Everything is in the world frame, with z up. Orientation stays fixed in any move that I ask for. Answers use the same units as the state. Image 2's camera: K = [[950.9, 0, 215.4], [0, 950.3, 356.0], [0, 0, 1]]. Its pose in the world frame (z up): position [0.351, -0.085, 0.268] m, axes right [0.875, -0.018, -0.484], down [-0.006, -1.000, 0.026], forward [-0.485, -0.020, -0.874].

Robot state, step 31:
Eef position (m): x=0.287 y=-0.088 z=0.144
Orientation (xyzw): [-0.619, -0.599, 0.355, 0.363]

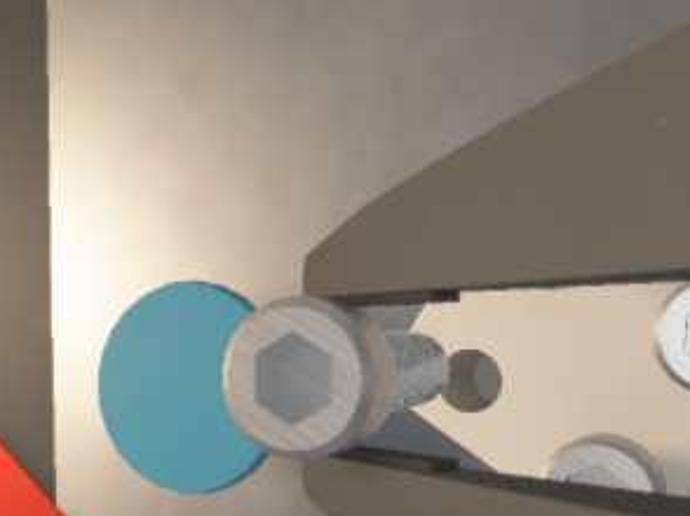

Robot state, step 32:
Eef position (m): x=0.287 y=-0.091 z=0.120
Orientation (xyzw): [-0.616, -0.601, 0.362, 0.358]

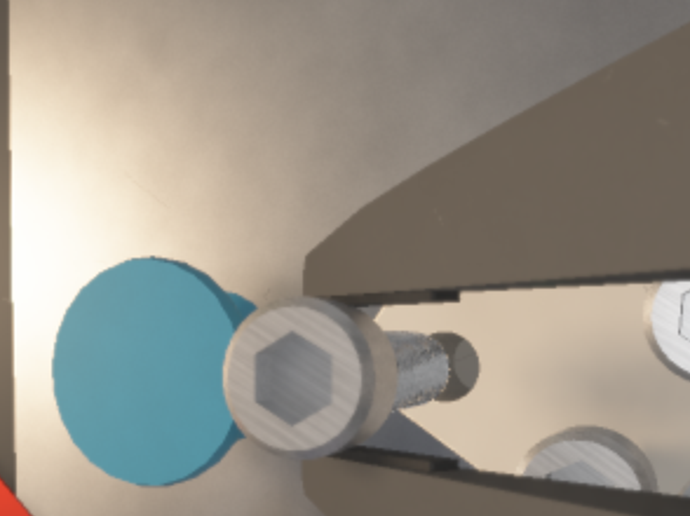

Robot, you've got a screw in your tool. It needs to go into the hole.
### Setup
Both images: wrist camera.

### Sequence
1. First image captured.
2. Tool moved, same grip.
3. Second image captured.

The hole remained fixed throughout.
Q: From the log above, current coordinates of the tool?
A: x=0.287 y=-0.091 z=0.120
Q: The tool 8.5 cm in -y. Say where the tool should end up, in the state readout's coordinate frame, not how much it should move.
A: x=0.287 y=-0.176 z=0.120
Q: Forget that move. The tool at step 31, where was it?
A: x=0.287 y=-0.088 z=0.144
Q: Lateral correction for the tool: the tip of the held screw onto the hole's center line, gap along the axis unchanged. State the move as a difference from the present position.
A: x=0.002 y=0.000 z=0.000
